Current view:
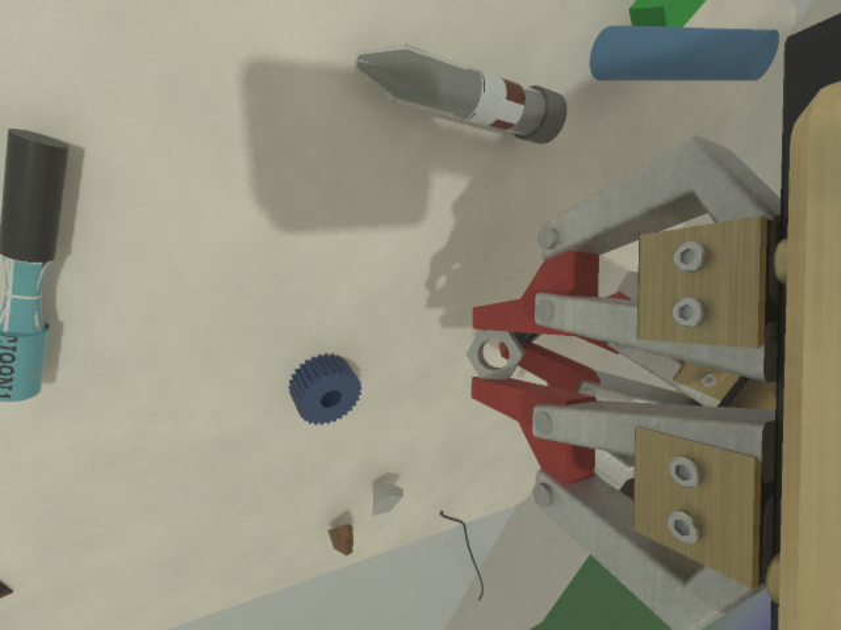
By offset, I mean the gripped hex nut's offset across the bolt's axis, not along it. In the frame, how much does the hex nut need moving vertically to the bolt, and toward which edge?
3.9 mm, toward the top edge

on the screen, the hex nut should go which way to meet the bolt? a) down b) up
b

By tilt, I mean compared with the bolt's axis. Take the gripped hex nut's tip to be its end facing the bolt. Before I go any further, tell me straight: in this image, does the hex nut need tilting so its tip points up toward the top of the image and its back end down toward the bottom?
Yes

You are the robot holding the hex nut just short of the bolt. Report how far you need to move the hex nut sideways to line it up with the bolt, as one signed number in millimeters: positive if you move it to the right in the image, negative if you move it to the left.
+2.7 mm

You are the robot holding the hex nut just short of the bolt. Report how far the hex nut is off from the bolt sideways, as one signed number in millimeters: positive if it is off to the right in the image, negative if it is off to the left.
-2.7 mm

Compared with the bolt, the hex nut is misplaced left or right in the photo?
Left

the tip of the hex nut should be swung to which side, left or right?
right
